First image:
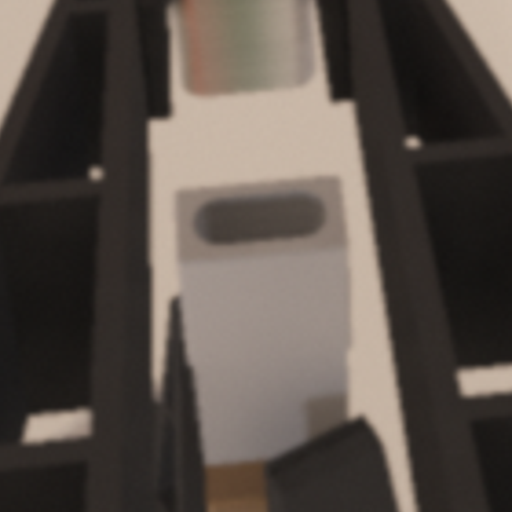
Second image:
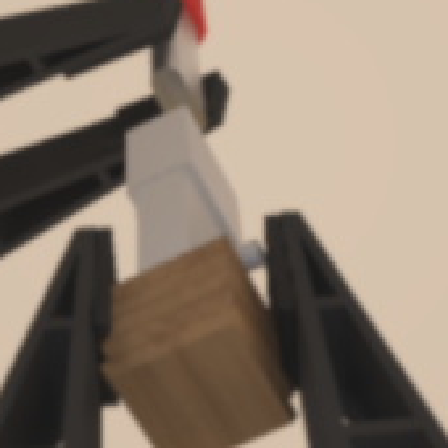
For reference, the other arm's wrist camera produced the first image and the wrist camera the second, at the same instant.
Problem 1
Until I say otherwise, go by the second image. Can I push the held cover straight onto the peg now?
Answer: Yes. It's lined up and straight, so slide it straight on.

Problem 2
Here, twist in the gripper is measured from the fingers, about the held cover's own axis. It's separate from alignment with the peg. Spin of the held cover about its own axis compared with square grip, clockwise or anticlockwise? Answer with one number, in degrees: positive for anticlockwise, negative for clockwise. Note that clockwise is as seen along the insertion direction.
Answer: 23

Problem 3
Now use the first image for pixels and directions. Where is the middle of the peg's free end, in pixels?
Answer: (248, 71)

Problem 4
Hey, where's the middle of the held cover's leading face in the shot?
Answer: (260, 217)

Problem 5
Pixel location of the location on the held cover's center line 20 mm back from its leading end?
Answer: (269, 337)

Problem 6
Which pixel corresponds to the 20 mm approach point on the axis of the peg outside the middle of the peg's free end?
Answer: (259, 210)

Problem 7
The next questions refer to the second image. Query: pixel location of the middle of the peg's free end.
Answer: (178, 103)

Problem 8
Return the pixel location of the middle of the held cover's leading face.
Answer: (182, 166)

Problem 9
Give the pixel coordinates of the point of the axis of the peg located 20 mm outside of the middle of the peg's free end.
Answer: (182, 162)

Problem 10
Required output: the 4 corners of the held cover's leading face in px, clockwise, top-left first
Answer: (124, 132), (185, 103), (238, 198), (179, 225)

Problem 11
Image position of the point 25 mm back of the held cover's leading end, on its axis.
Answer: (190, 259)

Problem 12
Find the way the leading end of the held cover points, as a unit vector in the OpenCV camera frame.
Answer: [-0.08, -0.45, 0.89]

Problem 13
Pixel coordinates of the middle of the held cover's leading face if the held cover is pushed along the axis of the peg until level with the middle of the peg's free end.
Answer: (177, 103)

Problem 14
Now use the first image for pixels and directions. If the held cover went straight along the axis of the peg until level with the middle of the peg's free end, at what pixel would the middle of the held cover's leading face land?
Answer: (247, 72)
